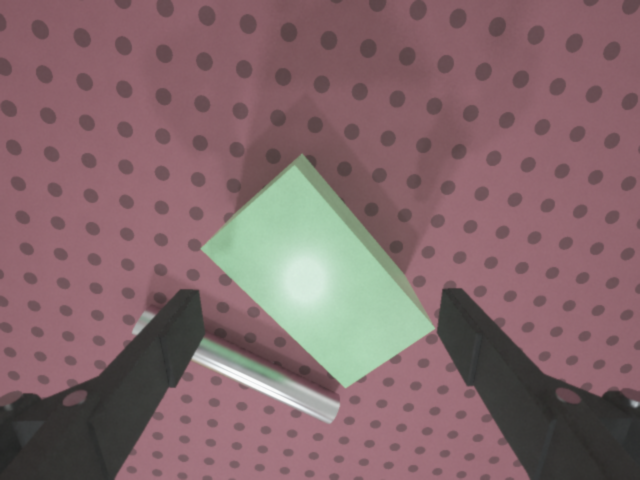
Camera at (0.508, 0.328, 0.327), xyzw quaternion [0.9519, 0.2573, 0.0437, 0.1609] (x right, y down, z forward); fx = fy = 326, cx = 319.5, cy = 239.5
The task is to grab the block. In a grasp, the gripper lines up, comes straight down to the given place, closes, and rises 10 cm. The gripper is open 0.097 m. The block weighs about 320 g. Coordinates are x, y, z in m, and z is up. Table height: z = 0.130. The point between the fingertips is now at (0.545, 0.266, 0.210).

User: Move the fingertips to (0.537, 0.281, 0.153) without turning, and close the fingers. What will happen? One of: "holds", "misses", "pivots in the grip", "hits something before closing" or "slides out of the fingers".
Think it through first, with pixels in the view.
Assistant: Open fingertips: (236, 231) and (410, 230)
Their height above the table: 0.023 m
Way in: a finger hits the block at (213, 237).
Answer: hits something before closing

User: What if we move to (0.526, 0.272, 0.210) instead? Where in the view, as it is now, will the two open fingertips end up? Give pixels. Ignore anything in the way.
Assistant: (165, 280) and (409, 279)

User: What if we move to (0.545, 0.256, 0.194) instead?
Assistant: (206, 308) and (414, 307)

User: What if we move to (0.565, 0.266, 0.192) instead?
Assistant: (255, 310) and (460, 309)

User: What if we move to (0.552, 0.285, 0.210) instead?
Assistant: (237, 283) and (481, 282)
